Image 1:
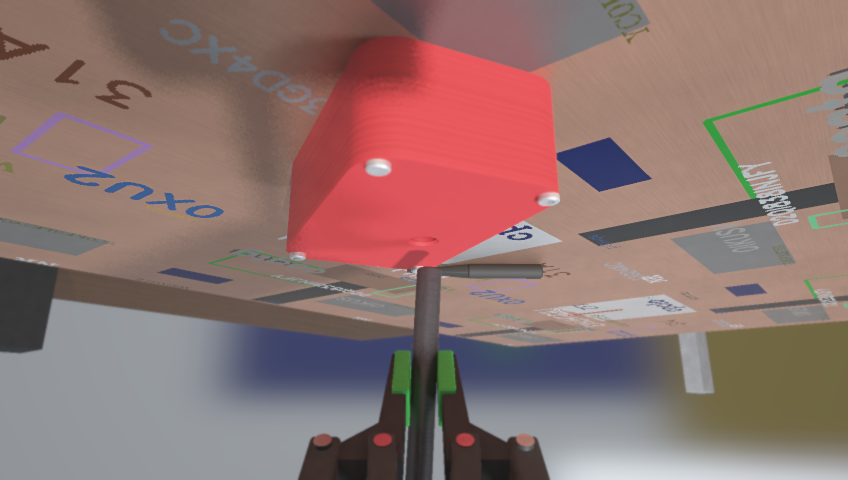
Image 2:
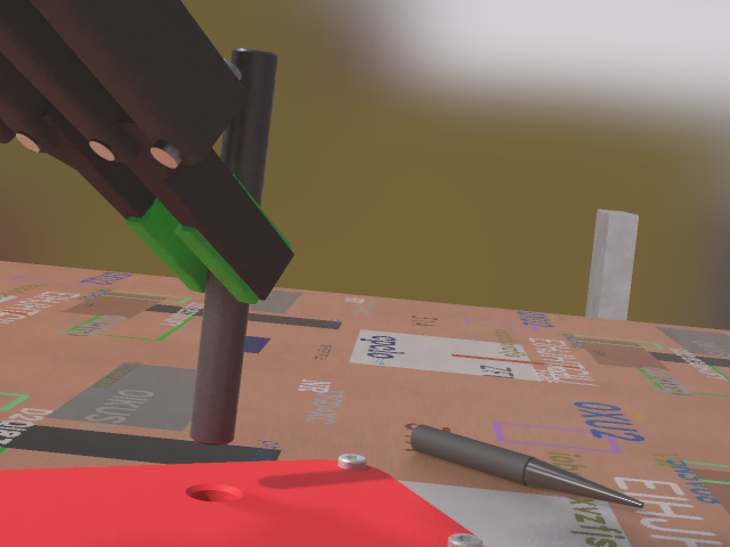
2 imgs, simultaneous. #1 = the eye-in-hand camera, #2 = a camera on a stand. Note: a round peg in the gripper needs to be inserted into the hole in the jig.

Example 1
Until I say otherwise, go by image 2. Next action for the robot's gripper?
Swing the round peg's back end 2.2° away from the viewer, pivoting on its tip. Move the round peg 1.3 mm to the right and 1.7 mm toward the viewer. Then guide it straight in.
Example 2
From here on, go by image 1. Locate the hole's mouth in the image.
(423, 241)
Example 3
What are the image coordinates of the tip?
(429, 269)
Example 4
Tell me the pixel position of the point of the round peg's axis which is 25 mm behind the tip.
(425, 342)
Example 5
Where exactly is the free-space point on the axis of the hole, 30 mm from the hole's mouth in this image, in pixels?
(423, 327)
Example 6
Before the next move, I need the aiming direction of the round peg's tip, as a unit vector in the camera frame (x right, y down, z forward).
[0.05, -0.95, 0.29]
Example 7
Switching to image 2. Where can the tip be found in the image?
(211, 439)
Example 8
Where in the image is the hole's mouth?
(214, 492)
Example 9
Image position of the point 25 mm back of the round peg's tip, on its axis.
(226, 311)
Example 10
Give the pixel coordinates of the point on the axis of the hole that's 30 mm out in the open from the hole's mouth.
(226, 337)
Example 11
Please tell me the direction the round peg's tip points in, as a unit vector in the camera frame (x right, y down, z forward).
[-0.13, 0.98, 0.14]
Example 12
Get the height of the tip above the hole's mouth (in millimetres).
10.0 mm
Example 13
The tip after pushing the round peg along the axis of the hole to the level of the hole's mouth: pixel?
(207, 489)
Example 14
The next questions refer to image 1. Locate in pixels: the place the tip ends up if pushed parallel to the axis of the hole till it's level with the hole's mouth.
(429, 241)
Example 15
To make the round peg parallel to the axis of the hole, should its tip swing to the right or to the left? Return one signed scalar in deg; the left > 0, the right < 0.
3.0
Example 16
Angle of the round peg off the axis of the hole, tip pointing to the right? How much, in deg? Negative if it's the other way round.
3.0
